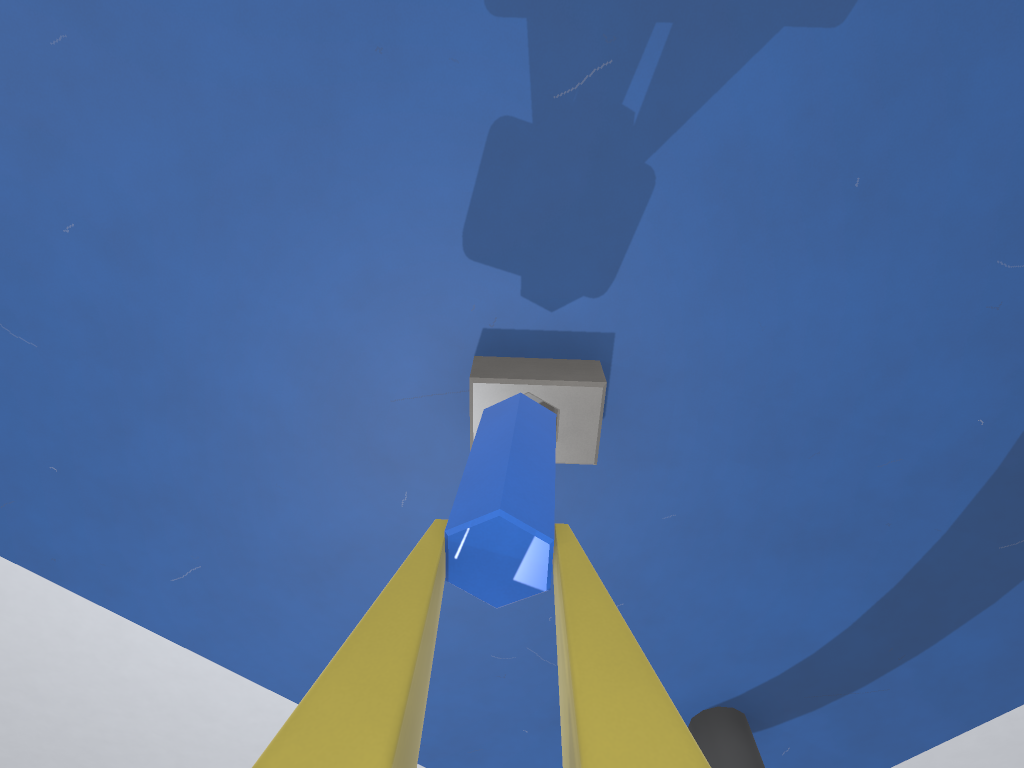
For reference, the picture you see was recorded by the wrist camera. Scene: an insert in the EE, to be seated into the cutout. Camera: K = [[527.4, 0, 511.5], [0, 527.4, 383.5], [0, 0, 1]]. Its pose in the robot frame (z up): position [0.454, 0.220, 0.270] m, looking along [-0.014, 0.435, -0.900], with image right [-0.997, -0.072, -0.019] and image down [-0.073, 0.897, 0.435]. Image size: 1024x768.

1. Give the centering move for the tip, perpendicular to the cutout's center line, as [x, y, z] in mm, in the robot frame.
[-5.6, 23.2, 0.0]
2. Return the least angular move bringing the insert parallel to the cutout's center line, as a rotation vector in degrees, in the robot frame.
[-4, -4, 0]
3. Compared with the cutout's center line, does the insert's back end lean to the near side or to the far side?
near side
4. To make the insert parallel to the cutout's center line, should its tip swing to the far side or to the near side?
near side
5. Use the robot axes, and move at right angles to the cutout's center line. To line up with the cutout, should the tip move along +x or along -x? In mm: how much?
-x, 5.6 mm
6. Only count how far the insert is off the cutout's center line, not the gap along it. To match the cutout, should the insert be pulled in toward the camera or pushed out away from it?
Pushed out
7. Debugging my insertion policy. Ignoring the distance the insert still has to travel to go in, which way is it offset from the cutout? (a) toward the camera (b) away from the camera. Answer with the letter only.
a
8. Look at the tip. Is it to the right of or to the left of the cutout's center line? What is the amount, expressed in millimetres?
left, 3.6 mm
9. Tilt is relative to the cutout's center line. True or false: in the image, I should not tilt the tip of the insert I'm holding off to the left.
False
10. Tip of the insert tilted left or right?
Right
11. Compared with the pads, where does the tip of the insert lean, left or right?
right
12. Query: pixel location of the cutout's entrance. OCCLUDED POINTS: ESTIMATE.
(526, 424)
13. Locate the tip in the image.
(519, 429)
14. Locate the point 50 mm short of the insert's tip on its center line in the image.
(508, 495)
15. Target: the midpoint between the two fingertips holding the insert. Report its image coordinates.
(501, 532)
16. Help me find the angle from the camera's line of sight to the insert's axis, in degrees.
27 degrees
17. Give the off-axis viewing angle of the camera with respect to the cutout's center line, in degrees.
30 degrees
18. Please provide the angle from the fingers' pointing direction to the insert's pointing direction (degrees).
5 degrees
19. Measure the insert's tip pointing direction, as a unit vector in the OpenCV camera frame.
[0.08, -0.37, 0.92]
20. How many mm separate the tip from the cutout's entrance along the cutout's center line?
44.5 mm
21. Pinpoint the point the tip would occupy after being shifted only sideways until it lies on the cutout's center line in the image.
(527, 474)
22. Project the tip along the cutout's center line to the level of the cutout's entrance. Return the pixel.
(519, 384)
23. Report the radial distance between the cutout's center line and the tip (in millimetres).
23.9 mm
